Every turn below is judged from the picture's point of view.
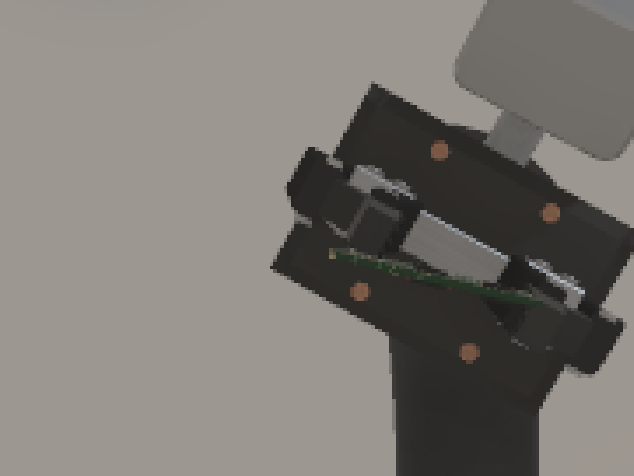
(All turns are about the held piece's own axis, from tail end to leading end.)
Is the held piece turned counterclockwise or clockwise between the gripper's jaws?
counterclockwise

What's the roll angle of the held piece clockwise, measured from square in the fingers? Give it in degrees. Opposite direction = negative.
-15.8
